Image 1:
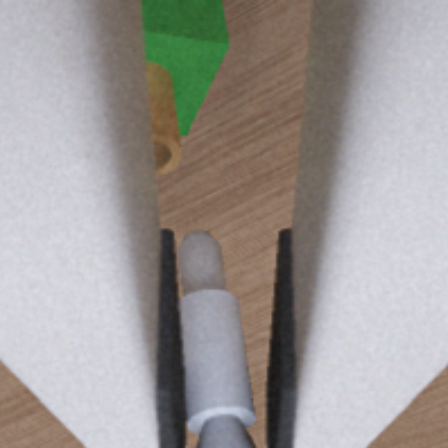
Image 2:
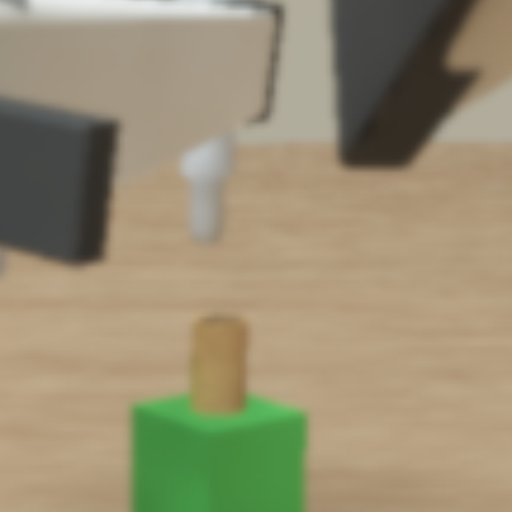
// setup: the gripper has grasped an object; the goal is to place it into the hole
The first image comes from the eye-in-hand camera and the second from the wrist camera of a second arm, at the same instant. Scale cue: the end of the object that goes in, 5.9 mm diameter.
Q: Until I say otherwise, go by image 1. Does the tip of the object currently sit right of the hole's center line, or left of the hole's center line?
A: right

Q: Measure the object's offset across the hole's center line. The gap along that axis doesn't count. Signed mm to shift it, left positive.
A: 5.4 mm

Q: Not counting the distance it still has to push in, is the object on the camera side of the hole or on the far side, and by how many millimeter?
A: On the far side, 4.8 mm.

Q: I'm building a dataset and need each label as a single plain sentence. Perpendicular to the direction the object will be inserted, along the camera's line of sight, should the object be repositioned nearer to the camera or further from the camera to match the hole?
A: It should be repositioned nearer to the camera.

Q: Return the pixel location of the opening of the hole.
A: (148, 156)

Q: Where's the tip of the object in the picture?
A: (197, 238)

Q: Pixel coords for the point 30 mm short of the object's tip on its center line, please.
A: (223, 435)

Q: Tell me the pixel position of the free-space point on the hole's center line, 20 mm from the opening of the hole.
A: (160, 273)

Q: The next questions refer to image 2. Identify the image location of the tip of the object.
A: (206, 242)

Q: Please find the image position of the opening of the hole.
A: (219, 320)

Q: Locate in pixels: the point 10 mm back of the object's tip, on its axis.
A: (207, 181)

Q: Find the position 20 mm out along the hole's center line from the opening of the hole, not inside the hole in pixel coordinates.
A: (221, 198)

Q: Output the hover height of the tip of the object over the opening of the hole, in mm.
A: 11.7 mm

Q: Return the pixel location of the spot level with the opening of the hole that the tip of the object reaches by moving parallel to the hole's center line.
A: (205, 311)

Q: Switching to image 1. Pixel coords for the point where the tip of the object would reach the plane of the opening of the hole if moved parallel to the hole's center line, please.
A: (189, 173)
